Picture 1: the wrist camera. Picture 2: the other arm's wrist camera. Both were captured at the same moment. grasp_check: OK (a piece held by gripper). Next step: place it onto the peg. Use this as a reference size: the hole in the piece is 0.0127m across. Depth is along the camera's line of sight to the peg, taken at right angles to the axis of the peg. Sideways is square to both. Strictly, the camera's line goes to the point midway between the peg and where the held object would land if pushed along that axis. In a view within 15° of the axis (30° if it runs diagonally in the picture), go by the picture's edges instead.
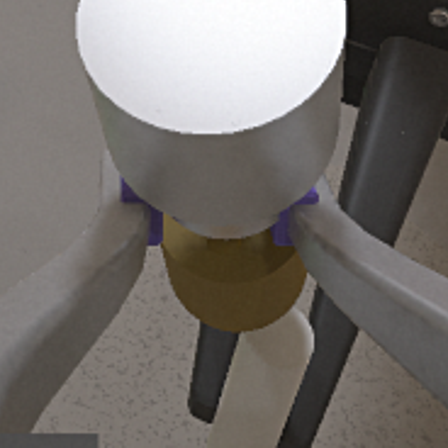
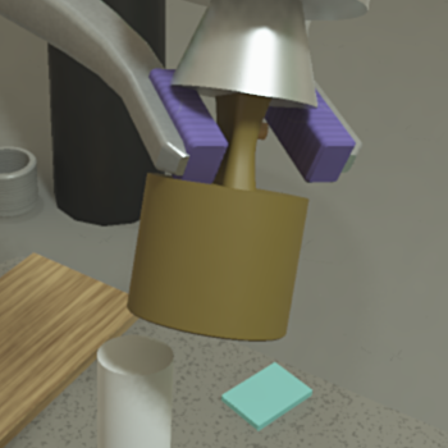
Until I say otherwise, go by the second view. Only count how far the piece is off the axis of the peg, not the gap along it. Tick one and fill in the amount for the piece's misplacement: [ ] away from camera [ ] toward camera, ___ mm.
Toward camera, 3.5 mm
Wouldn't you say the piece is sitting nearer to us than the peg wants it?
Yes
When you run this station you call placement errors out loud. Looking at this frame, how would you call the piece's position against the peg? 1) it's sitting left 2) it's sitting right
2
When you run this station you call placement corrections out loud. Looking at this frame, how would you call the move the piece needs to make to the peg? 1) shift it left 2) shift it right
1
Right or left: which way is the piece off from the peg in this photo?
It's off to the right.
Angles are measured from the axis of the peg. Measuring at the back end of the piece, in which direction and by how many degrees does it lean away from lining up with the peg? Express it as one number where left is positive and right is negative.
-7°
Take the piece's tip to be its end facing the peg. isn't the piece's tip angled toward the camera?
yes
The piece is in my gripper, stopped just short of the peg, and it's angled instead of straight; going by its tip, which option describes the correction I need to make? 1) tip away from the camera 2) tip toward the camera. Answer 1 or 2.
1
